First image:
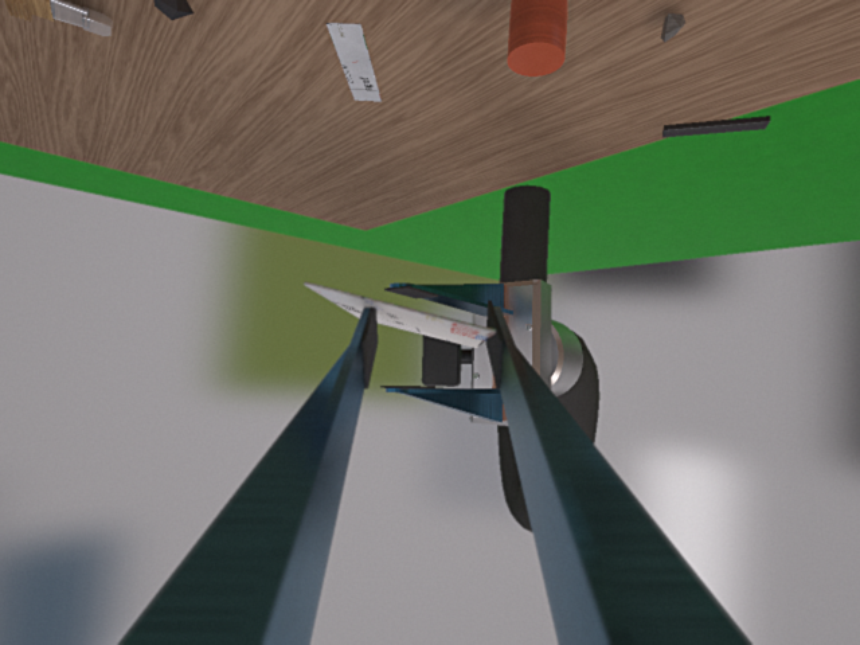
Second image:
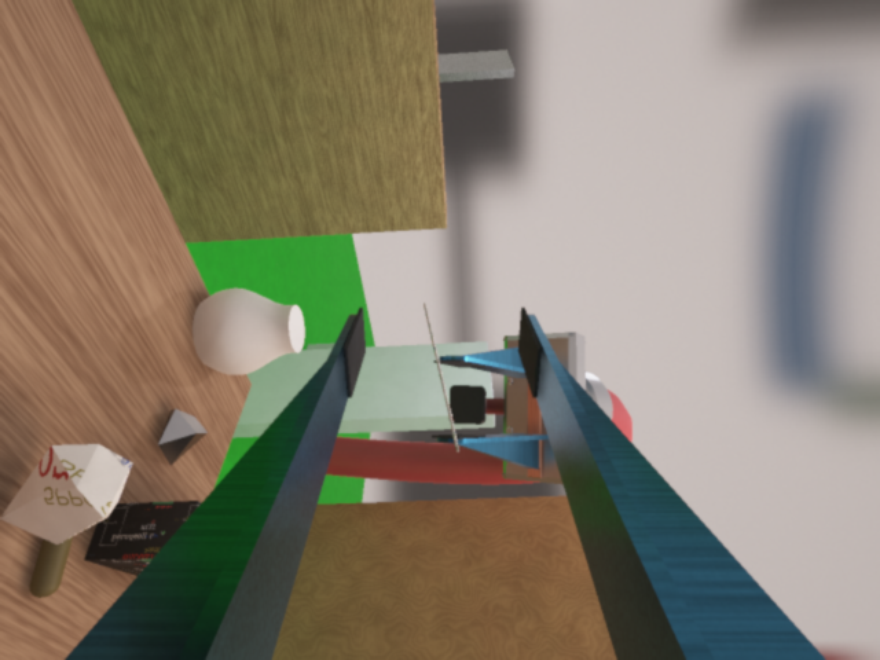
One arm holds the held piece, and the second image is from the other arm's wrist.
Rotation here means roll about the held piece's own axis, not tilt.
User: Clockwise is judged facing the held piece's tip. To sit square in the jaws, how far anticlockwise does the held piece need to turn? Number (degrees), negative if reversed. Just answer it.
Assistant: -14
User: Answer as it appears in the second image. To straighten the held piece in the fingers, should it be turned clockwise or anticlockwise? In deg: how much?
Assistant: 14° clockwise
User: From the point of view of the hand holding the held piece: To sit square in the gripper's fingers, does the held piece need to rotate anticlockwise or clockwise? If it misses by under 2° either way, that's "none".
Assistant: anticlockwise
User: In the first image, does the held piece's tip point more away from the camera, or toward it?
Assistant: away
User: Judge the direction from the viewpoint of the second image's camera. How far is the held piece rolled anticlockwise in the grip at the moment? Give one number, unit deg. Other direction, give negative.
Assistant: +14
